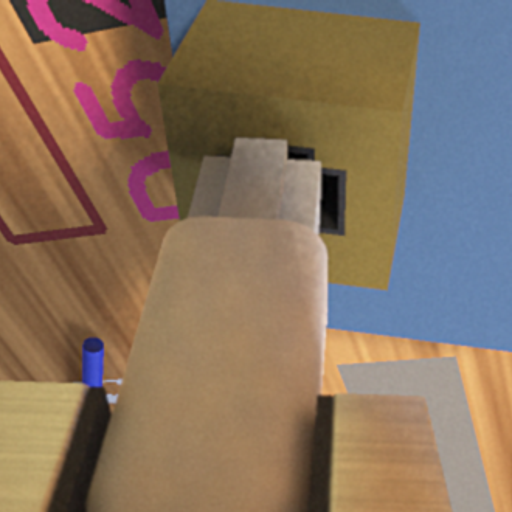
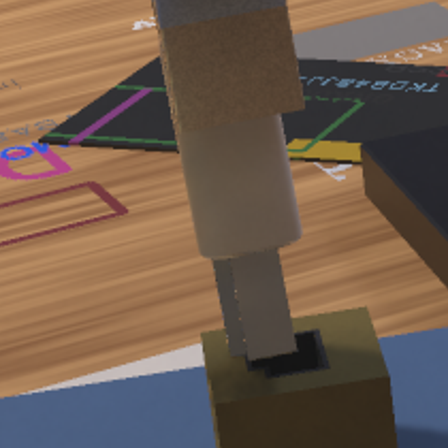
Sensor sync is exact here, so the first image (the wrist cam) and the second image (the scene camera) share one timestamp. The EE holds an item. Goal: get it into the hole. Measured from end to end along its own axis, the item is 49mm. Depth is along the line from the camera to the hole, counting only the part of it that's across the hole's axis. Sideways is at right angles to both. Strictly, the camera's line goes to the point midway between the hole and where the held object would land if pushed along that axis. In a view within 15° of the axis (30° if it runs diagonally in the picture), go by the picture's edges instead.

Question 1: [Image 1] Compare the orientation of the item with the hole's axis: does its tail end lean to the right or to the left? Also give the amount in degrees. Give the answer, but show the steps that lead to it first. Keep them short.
Tip at (264, 185)
30 mm back along its center line: (227, 400)
If it were straight, that would be at (181, 409)
The difference has a component of 40.8 px to the right
At about 12.86 px/mm, that's 40.8 / 12.86 = 3.2 mm
Its tail end leans asin(3.2 / 30) = 6° that way, so its tip points to the left
=> Right, 6°
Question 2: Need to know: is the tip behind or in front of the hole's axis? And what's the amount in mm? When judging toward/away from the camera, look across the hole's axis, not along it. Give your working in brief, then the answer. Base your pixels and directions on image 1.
Image 1: tip at (264, 185), hole at (282, 196)
Image 2: tip at (270, 345), hole at (293, 353)
Let g be the gap along the axis, d the offset away from image 1's camera, and s the offset to the right in image 1
s ≈ -2.2 mm
In image 1 it looks -0.4 mm out along the axis: 0.63 g + 0.78 d + 0.01 s = -0.4
In image 2 it looks 1.6 mm out along the axis: 0.91 g - 0.11 d + 0.4 s = 1.6
Solving: g = 2.4 mm, d = -2.4 mm
=> In front, 2.4 mm
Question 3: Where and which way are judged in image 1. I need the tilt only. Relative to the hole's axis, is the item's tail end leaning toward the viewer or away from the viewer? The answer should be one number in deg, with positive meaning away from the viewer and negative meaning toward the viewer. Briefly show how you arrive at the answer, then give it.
If it were straight, the item would be seen about 39° from end-on
It's seen about 34° from end-on
Its tail end leans 39 - 34 = 5° toward the viewer, so its tip points away from the viewer
=> -5
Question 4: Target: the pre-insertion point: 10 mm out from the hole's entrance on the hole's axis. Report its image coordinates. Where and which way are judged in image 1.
(262, 257)
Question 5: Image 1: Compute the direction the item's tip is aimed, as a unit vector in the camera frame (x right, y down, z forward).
[0.00, -0.72, 0.70]
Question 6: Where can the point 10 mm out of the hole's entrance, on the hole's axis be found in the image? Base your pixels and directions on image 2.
(284, 287)
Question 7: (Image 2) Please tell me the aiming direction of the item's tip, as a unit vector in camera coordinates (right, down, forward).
[0.14, 0.96, 0.23]
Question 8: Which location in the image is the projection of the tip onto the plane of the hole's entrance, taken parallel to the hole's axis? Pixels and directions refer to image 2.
(272, 361)
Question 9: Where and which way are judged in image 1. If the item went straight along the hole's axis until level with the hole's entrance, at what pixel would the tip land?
(269, 171)
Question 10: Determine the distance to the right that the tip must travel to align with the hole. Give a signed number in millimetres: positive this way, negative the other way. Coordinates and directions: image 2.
3.0
